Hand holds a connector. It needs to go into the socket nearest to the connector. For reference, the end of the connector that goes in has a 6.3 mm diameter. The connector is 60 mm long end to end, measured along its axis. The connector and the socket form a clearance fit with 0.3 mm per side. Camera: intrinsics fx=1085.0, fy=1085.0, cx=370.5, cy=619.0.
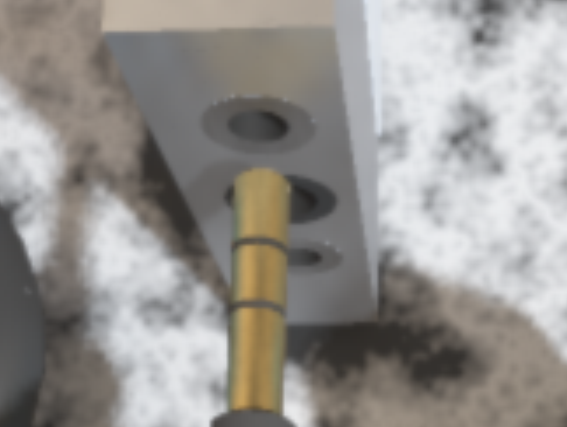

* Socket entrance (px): [258, 126]
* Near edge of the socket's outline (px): [258, 110]
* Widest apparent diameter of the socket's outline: 62 px
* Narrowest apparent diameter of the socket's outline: 31 px
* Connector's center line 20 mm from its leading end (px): [256, 341]
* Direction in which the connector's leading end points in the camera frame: [0.01, -0.98, 0.19]
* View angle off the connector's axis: 57.1°

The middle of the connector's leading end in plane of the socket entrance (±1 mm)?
No
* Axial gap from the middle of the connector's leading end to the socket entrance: 5 mm
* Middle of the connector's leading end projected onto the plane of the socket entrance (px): [262, 139]
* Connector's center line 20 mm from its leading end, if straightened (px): [260, 350]

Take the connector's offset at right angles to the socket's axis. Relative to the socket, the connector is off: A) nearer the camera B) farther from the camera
B

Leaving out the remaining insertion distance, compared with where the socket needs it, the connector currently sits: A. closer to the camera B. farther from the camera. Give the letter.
B

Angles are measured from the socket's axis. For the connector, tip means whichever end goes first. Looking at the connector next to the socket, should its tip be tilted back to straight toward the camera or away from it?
Its tip should be tilted back toward the camera.

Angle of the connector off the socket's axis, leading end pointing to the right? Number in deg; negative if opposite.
1.3
